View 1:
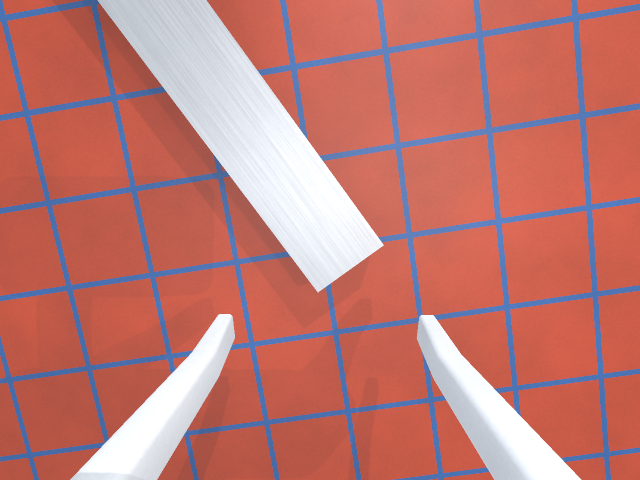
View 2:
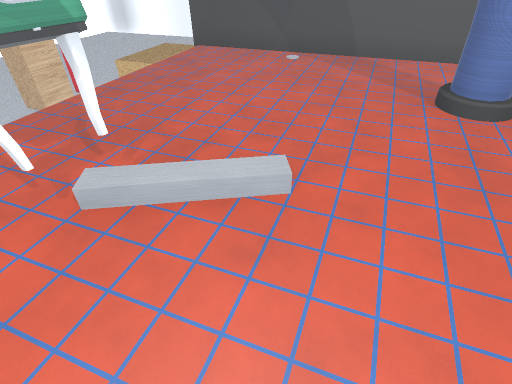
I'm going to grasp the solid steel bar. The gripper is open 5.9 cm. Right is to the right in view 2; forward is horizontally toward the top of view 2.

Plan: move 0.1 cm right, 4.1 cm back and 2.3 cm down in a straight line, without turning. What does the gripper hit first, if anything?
The solid steel bar
